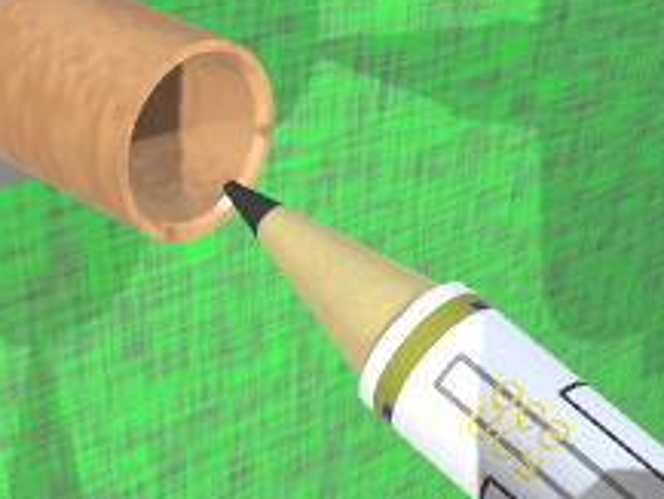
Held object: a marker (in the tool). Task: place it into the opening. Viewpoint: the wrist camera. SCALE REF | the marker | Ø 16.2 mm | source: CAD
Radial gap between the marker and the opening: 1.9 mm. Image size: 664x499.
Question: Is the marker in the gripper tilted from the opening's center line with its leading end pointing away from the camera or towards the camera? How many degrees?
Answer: 2.8 degrees towards
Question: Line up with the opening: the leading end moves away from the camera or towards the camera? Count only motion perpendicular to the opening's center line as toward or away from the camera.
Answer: Away
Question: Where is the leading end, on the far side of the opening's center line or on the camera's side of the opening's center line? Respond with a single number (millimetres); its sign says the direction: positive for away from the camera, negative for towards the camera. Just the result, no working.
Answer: -4.2
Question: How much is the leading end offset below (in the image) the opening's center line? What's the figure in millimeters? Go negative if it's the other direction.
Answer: 2.9
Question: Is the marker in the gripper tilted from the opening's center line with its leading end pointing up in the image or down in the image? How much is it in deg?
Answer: 12.8 degrees up
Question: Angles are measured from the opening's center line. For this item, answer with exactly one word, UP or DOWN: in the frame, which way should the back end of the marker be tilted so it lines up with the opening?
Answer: UP
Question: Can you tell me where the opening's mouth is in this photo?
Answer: [201, 144]
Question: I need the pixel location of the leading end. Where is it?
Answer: [228, 186]
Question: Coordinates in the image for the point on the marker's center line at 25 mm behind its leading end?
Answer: [389, 322]
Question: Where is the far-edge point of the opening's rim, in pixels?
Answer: [250, 168]
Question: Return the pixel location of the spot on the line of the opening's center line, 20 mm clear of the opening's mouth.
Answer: [337, 208]
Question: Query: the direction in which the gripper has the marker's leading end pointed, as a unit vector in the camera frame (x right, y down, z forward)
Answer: [-0.75, -0.62, 0.24]
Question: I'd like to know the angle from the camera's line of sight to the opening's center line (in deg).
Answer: 50.8
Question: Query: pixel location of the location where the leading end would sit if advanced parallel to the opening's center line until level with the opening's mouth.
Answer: [167, 156]
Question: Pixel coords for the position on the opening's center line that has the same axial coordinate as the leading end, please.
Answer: [261, 172]
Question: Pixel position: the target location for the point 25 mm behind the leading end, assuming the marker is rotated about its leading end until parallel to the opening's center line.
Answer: [411, 274]
